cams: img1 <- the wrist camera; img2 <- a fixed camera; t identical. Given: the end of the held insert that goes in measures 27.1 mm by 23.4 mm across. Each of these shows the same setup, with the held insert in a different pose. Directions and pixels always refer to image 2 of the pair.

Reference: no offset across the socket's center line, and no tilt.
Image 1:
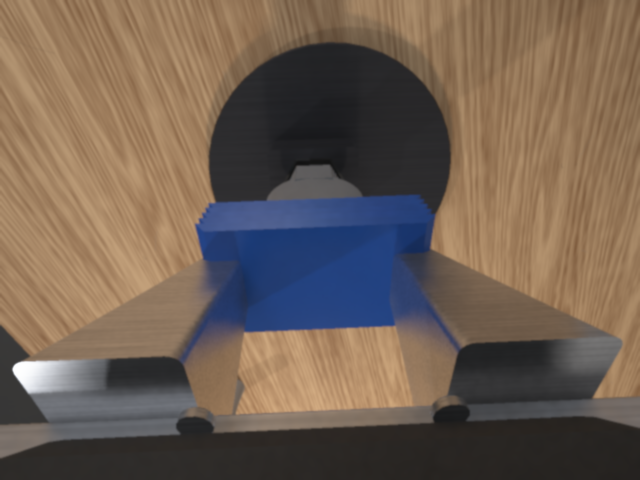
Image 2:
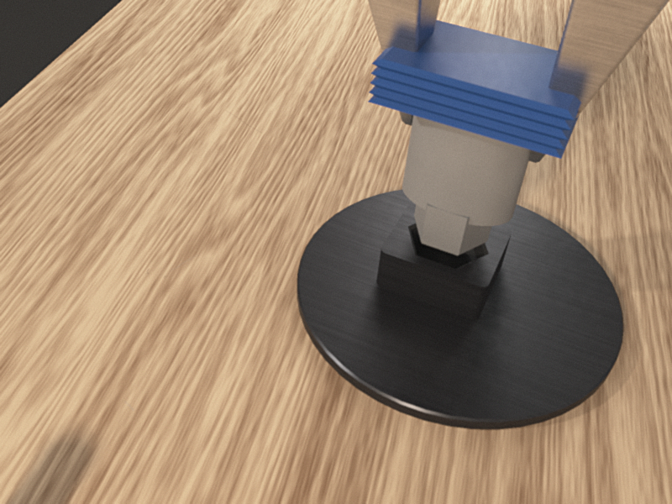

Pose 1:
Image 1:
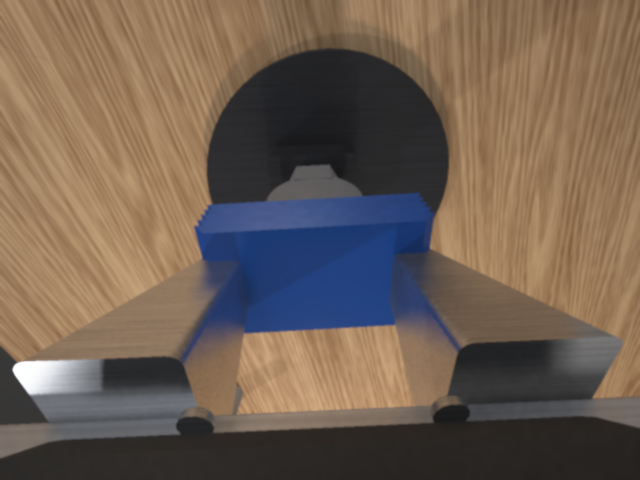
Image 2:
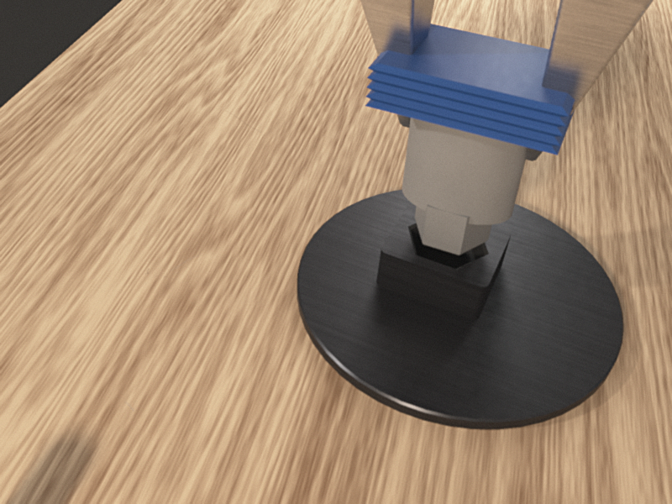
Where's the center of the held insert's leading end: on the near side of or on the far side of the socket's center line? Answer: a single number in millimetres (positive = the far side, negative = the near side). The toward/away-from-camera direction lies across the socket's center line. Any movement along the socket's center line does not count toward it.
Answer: 2.1
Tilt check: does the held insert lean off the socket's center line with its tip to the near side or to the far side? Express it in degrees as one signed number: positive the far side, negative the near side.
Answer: 0
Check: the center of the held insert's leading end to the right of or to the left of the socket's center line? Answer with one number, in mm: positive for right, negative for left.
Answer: 0.3
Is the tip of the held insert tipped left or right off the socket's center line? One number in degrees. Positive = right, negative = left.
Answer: 2

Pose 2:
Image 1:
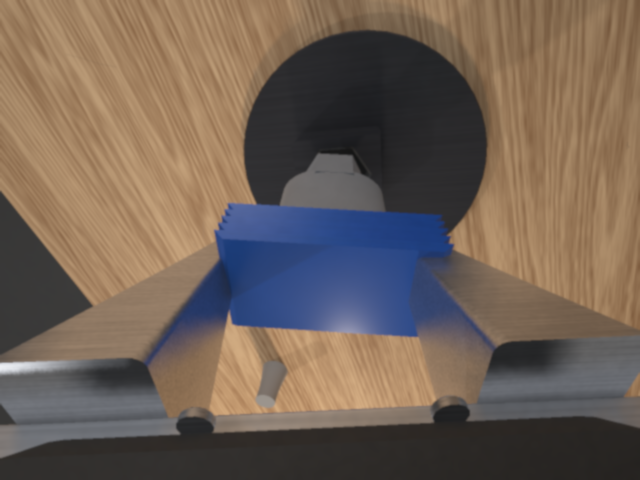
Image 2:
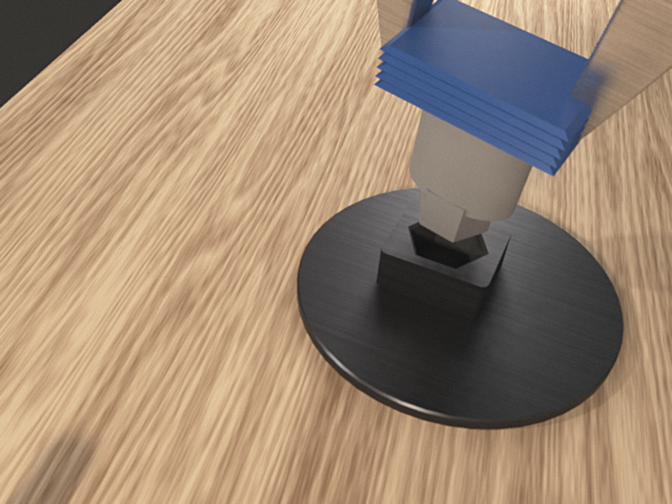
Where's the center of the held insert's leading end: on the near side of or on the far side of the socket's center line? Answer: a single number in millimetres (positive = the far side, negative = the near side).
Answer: 2.5
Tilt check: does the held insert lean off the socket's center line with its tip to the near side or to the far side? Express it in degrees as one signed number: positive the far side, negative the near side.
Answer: 8
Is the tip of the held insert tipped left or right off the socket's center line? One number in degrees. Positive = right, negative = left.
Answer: -3

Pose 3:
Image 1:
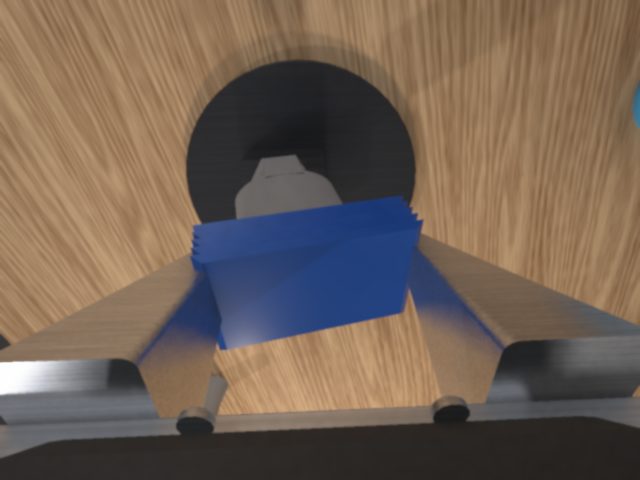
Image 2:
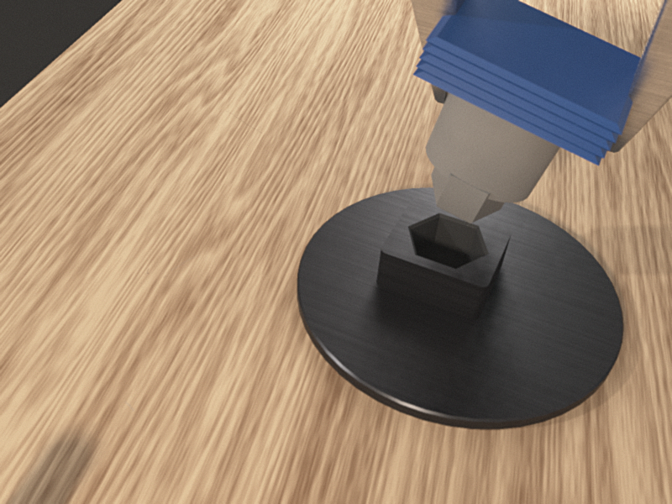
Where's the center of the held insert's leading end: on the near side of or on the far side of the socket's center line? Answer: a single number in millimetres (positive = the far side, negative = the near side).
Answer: 11.1
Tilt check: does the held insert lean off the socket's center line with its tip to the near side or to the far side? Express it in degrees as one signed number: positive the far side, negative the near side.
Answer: 10
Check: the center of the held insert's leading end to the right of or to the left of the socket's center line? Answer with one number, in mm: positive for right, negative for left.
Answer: 2.1
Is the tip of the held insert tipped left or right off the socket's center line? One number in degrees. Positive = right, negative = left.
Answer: -10

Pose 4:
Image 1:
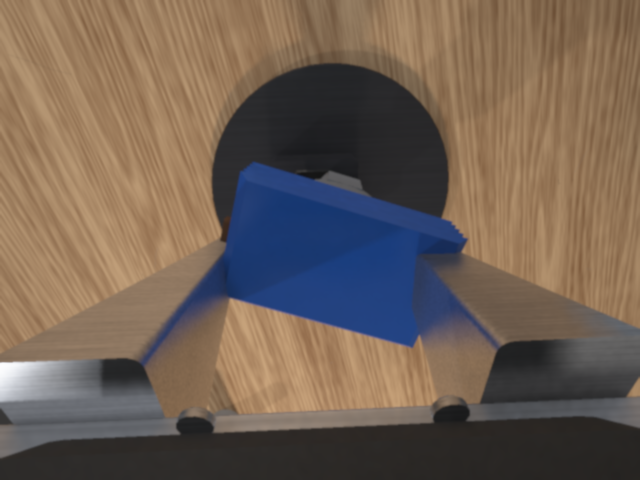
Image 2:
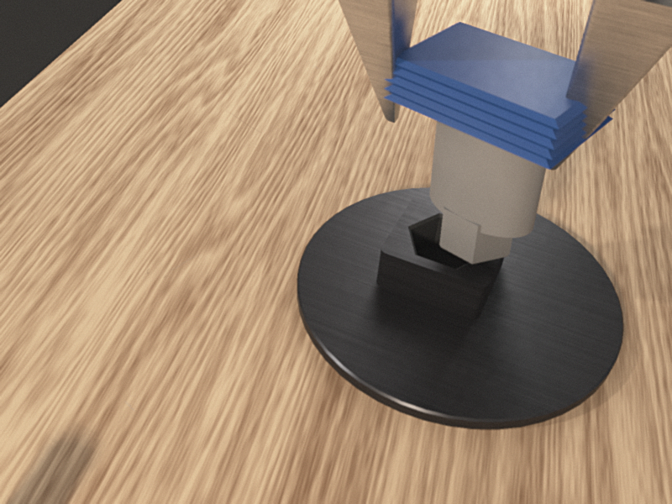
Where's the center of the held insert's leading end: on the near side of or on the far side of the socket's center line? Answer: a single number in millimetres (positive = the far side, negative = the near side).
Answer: -1.3
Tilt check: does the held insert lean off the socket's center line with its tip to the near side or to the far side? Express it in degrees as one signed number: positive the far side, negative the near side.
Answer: 0
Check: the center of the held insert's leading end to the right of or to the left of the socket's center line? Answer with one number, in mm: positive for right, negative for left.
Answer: 9.3
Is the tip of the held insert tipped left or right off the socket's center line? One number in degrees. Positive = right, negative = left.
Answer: 4
